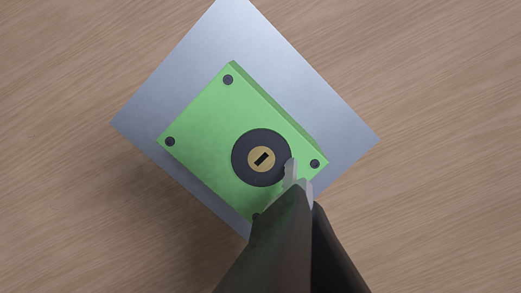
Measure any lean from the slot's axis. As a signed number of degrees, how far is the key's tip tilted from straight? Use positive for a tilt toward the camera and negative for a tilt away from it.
+7°
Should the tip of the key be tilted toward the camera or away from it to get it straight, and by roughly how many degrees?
Away from the camera, 7°
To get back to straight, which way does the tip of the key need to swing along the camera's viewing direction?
Away from the camera
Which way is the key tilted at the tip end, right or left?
Right
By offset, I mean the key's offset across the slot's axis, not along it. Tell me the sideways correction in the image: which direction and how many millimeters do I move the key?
Left, 14.0 mm
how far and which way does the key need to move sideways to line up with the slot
14.0 mm left
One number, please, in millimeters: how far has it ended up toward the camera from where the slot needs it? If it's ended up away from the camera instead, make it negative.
-3.0 mm
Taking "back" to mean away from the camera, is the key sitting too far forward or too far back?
too far back
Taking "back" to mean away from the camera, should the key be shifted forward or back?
forward
